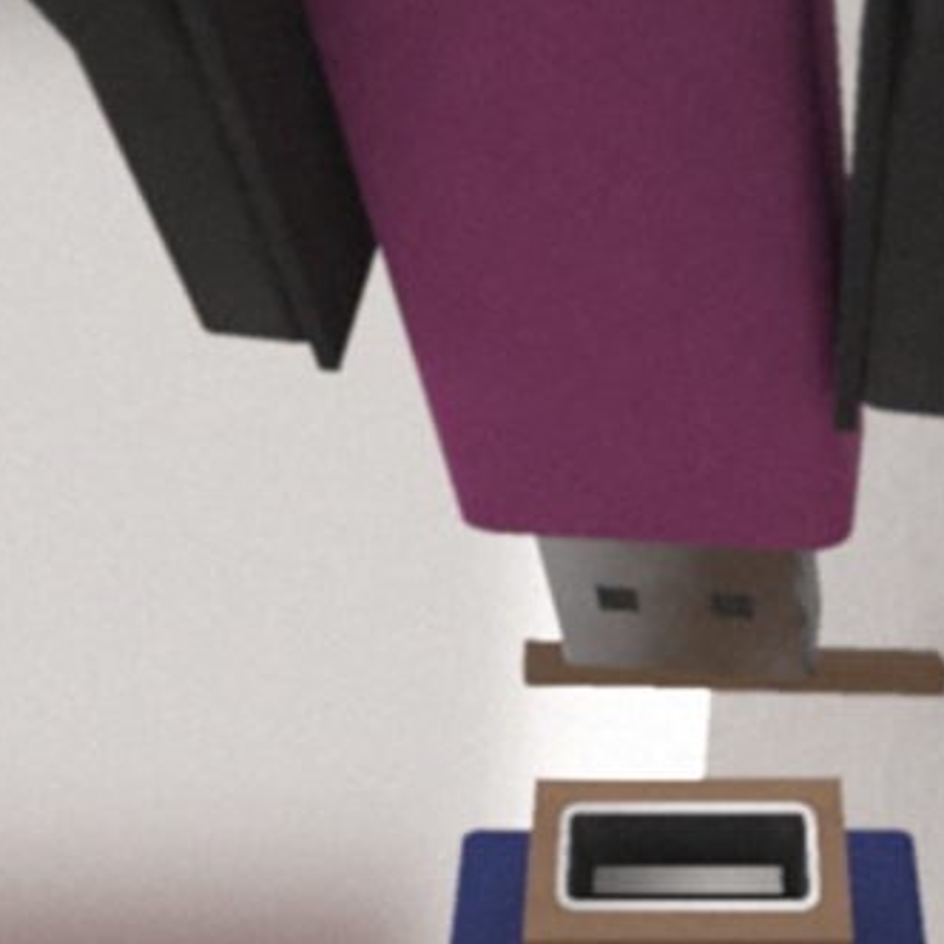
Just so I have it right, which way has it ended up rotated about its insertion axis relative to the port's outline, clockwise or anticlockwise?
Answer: Clockwise
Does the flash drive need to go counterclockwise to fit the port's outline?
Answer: Yes
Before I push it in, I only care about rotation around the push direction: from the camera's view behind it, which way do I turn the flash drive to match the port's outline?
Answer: Counterclockwise
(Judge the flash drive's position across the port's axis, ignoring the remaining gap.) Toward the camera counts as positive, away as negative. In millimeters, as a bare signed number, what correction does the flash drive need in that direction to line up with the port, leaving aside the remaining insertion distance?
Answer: 4.2
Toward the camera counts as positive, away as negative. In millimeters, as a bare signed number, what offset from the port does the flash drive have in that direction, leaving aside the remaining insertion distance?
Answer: -4.2
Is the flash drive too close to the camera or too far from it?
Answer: Too far
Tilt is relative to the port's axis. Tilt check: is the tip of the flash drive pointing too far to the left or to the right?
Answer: right
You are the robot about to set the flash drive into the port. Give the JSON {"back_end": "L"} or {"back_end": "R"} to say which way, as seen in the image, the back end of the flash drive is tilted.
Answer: {"back_end": "L"}
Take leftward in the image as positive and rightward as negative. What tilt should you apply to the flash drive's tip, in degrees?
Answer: 6°
